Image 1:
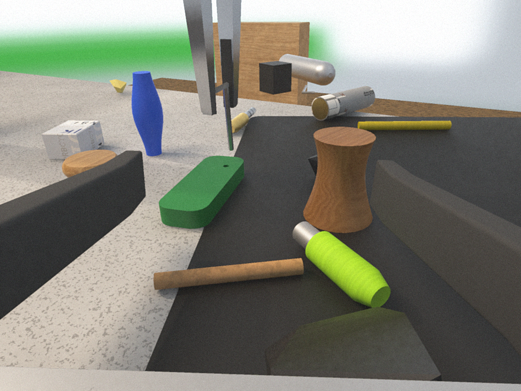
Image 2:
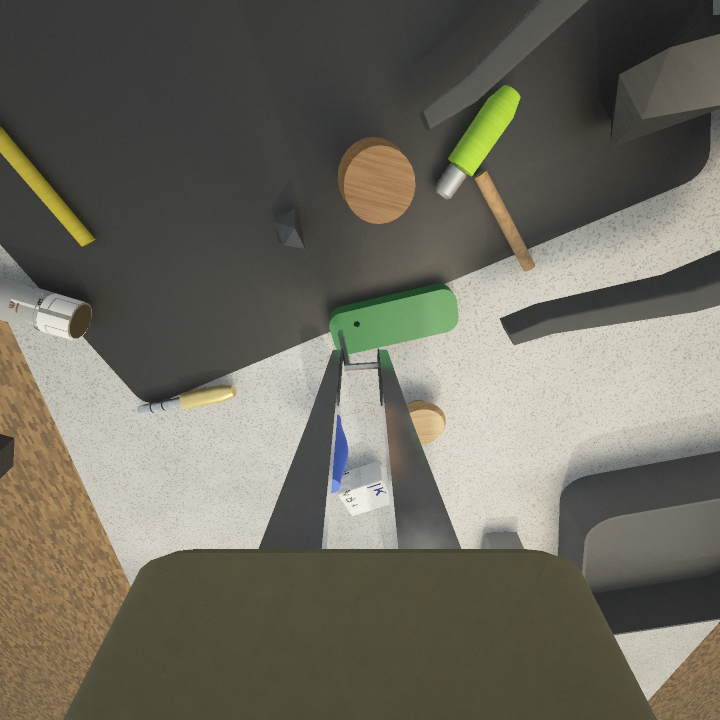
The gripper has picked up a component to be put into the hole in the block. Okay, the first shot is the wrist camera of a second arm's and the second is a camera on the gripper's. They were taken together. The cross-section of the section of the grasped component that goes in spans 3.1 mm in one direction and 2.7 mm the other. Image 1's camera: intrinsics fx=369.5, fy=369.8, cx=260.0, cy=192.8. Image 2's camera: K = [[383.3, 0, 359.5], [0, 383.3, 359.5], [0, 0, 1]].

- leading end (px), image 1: (231, 149)
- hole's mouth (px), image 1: (225, 166)
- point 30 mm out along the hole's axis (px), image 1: (222, 115)
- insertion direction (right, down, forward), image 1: [0.02, 0.89, 0.45]
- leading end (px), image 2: (340, 332)
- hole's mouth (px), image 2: (356, 324)
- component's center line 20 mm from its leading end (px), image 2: (344, 348)
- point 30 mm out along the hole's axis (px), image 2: (358, 350)
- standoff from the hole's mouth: 6.9 mm
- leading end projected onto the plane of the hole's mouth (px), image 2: (340, 326)
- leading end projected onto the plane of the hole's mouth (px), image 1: (231, 160)

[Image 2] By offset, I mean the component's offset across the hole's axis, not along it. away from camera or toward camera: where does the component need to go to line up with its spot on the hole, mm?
toward camera, 1.6 mm

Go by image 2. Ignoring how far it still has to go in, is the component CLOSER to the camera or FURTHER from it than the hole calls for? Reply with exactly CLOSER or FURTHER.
FURTHER

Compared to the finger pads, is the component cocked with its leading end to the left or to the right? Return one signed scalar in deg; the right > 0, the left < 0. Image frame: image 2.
-8

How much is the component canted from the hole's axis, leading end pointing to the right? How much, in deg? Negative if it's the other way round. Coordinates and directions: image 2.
-6

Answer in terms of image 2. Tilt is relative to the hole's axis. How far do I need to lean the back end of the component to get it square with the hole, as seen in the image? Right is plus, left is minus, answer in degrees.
-6°

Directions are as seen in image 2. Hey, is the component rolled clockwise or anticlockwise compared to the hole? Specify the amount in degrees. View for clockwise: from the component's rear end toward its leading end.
Hard to tell from this view: probably between 45° clockwise and 0°. A closer look or another angle would help.

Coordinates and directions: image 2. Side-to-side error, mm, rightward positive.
-8.8 mm

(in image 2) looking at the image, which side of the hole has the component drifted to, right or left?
left

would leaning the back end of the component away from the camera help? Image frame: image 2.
yes

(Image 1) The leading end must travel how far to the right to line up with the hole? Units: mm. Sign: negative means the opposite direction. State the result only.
-3.8
